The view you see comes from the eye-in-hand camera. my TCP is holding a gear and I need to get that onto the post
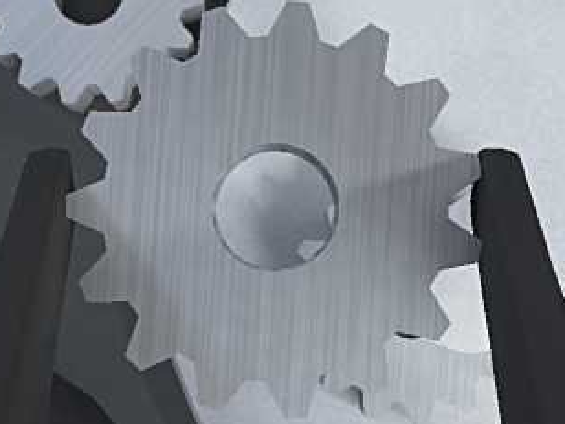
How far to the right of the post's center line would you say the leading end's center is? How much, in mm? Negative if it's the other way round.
-20

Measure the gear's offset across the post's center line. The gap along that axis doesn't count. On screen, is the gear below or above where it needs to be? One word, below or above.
above

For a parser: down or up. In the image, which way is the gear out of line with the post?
up

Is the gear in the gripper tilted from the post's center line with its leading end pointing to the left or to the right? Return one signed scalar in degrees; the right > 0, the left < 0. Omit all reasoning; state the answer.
0

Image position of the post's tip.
(471,307)

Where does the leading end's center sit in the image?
(275,210)

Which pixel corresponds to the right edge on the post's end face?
(517,307)

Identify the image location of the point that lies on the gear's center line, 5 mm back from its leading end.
(275,208)

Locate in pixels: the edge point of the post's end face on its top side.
(470,261)

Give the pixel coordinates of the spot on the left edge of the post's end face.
(425,307)

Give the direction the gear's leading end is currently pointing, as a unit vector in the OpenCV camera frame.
[0.00, 0.06, 1.00]

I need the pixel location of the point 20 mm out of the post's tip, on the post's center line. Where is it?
(508,311)

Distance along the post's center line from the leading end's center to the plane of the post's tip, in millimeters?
Can't tell exactly from nearly end-on: roughly 2 to 16 mm. A look from the side would settle it.

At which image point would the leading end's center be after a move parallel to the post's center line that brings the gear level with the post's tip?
(274,216)
